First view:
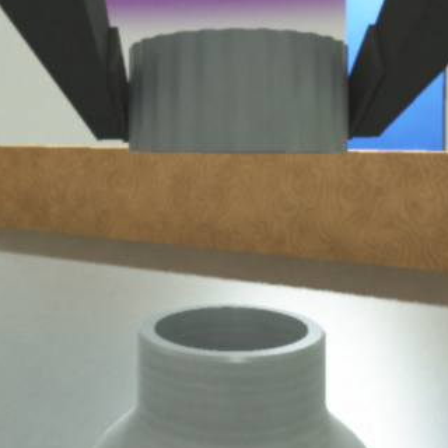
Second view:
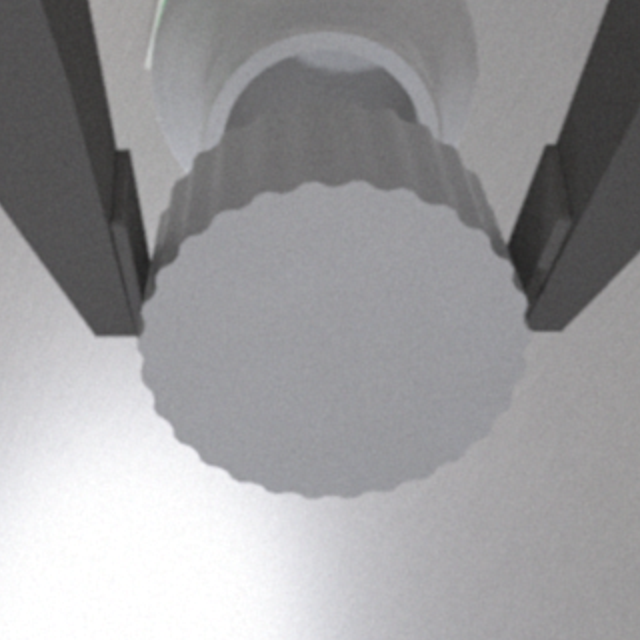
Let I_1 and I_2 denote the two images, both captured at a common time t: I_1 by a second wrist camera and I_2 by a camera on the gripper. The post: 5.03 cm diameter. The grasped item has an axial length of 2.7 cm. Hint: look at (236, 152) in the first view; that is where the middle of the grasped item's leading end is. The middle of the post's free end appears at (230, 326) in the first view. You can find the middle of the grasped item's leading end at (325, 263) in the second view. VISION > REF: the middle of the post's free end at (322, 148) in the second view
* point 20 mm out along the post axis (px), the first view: (230, 251)
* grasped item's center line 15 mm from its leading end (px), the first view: (237, 96)
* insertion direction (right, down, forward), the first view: [0.00, 1.00, 0.00]
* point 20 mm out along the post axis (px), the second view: (327, 192)
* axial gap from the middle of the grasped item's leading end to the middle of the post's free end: 47 mm
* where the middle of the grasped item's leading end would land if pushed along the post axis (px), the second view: (313, 149)
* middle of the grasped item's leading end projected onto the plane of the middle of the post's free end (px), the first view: (237, 326)
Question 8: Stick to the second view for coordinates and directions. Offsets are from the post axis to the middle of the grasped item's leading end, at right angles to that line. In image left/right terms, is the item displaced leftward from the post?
Yes
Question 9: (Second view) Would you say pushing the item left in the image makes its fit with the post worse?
Yes
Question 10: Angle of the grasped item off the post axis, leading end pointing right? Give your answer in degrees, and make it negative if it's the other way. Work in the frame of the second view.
+1
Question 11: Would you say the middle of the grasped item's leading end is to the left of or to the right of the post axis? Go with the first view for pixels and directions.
right
